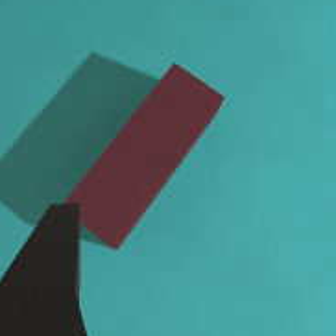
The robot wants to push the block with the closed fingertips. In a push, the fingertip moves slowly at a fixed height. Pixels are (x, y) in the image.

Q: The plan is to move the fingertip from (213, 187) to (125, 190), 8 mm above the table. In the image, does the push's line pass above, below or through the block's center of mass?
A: Below it

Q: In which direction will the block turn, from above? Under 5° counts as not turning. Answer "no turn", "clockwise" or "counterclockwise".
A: clockwise
